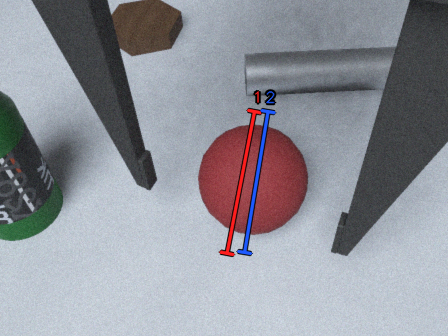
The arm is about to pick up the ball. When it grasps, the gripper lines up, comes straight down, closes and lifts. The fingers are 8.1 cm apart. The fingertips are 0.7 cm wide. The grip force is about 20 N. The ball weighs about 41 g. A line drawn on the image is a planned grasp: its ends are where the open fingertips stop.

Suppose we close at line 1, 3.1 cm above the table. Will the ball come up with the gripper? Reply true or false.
true
